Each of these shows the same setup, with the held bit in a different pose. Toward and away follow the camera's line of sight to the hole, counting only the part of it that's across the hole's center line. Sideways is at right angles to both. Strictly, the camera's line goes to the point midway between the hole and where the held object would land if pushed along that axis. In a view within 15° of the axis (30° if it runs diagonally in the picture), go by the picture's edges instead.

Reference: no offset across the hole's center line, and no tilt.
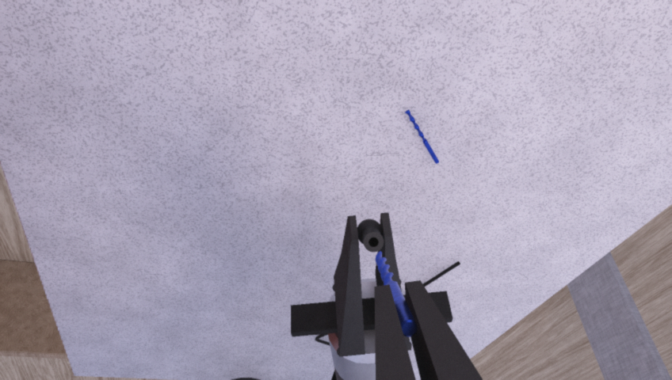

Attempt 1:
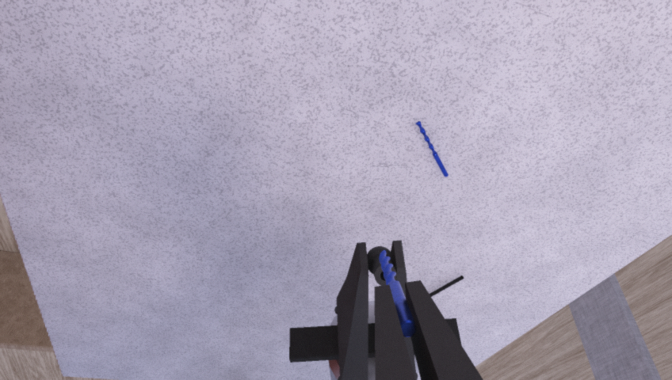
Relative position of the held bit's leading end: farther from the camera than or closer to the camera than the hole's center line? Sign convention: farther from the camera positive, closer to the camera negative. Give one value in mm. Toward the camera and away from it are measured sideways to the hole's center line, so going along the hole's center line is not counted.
-8
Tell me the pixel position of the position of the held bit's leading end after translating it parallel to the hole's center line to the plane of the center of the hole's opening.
(381,250)

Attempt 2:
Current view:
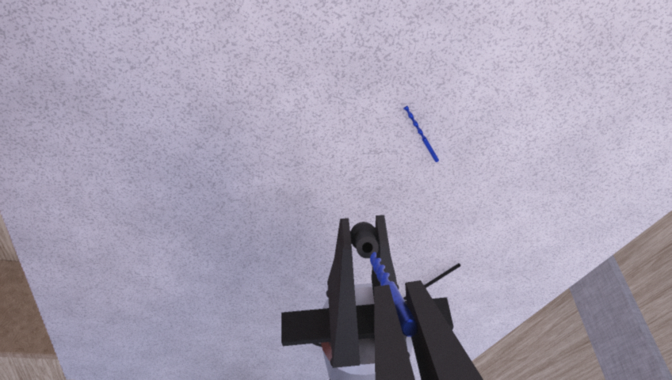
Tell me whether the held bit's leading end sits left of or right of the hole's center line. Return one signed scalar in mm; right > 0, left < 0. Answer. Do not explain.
1
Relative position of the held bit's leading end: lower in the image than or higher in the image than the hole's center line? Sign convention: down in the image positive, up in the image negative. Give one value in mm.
1
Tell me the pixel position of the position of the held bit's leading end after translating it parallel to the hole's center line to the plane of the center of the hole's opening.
(371,251)

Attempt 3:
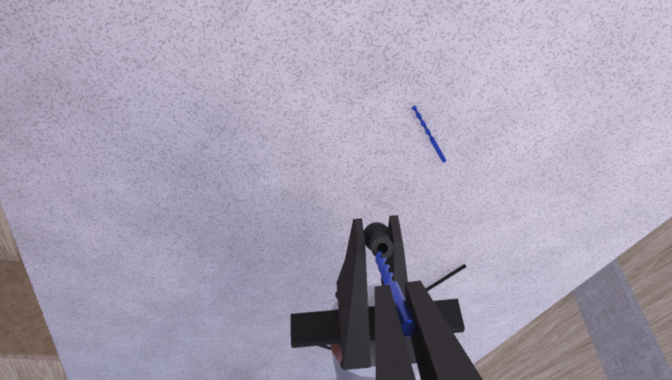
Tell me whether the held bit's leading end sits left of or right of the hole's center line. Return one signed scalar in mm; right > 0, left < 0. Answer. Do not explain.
-2
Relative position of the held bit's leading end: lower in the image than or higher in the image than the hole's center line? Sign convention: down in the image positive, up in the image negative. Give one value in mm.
1
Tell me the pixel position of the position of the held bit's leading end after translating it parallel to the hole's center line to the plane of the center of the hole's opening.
(377,252)

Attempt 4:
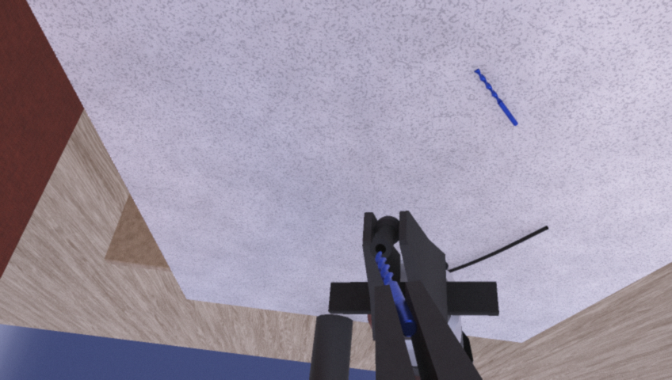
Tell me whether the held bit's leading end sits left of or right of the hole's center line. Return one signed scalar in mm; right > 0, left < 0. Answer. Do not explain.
1
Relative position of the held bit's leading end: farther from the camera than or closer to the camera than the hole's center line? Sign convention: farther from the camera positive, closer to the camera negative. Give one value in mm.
-1
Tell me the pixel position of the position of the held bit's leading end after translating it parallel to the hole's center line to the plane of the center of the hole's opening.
(383,247)

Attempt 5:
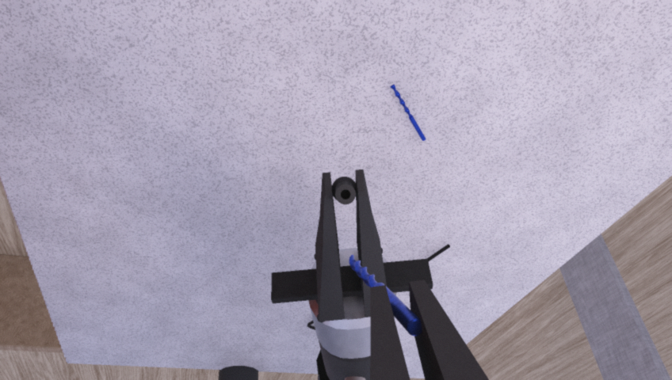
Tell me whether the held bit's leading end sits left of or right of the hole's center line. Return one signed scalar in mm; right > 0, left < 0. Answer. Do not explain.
1
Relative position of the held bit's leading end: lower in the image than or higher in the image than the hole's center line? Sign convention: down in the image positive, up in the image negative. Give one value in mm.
18
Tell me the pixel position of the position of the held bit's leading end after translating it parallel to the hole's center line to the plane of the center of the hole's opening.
(349,243)

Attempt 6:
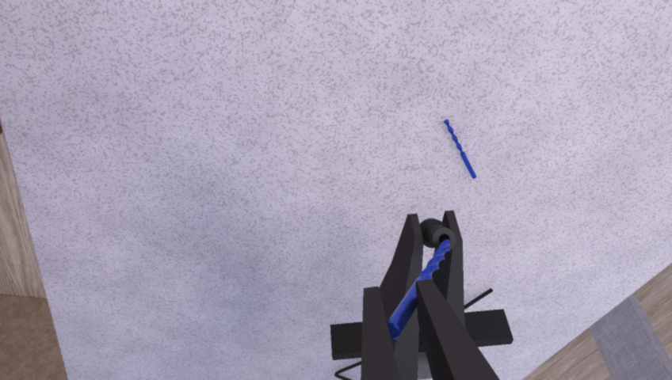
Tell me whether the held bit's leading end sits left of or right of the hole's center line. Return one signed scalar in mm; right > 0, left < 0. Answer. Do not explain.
0
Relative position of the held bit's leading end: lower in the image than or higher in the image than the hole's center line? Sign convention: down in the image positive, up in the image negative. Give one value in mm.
1
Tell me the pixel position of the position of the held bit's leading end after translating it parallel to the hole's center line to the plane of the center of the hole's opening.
(444,242)

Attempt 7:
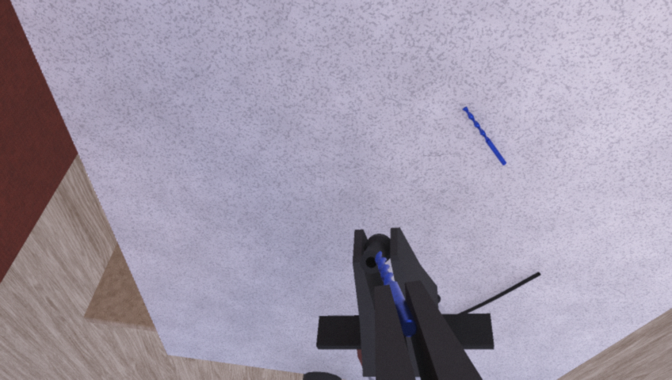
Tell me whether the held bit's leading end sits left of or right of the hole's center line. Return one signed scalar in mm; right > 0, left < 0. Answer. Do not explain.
1
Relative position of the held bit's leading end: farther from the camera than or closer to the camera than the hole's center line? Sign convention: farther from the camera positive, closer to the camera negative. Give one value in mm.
-4
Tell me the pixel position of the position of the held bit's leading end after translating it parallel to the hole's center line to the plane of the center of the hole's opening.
(380,254)
